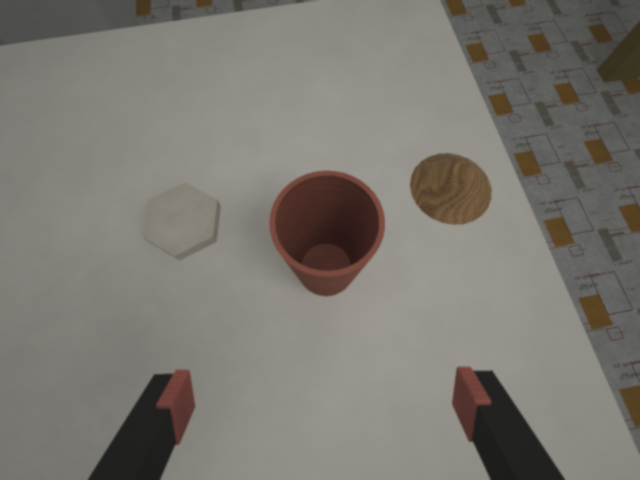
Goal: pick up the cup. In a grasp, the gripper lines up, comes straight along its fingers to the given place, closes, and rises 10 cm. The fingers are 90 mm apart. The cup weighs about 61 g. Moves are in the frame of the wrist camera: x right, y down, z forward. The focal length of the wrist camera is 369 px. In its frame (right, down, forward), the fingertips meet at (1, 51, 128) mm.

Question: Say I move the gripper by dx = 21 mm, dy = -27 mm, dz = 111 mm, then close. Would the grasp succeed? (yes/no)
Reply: no
